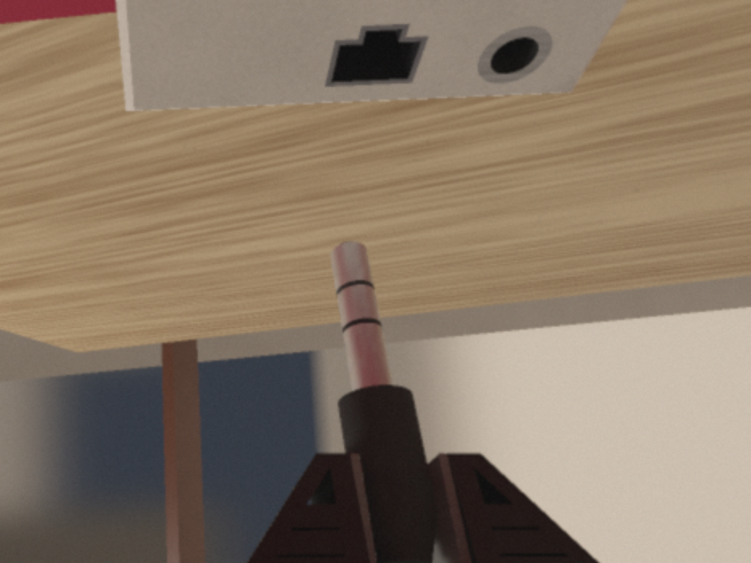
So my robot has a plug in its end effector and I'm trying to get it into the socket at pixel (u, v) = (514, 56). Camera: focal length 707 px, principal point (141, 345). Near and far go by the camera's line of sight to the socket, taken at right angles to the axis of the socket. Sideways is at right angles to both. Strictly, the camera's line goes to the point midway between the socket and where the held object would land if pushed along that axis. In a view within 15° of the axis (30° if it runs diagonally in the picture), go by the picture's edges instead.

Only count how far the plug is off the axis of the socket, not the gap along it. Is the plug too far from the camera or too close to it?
Too far from the camera, by 19.5 mm.

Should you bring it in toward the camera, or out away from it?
In toward the camera

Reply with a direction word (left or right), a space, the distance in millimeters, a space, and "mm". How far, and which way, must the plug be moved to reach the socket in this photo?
right 31.2 mm

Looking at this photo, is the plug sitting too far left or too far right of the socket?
It's sitting too far left.
